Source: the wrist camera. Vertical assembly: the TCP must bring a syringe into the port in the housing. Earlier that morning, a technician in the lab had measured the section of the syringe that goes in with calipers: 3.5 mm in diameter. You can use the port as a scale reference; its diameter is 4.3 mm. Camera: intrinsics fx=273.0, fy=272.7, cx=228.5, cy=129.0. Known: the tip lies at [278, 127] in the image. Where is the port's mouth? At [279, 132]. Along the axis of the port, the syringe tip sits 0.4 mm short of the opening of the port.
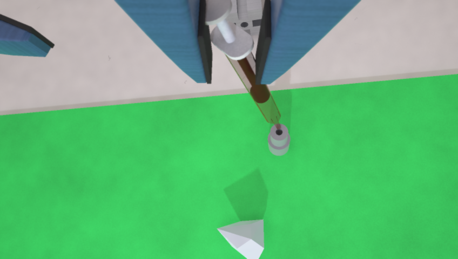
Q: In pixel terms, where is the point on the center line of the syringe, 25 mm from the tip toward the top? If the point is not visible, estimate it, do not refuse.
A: [270, 111]
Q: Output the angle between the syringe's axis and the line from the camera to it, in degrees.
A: 24
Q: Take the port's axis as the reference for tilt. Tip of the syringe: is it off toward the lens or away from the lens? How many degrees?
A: Toward the lens, 3°
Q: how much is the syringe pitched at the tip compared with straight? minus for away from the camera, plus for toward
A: +3°
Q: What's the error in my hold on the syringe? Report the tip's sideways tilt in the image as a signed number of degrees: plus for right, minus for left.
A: 11°
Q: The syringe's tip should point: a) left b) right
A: a
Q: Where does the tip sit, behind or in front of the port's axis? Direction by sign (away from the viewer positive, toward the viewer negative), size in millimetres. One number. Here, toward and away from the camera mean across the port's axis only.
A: 2.8
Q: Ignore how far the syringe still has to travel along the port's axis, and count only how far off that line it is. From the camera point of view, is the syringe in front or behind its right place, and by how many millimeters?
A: Behind, 2.8 mm
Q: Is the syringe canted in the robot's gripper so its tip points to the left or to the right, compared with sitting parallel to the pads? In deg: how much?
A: 20 degrees right
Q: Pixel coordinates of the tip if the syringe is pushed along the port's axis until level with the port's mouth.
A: [278, 127]
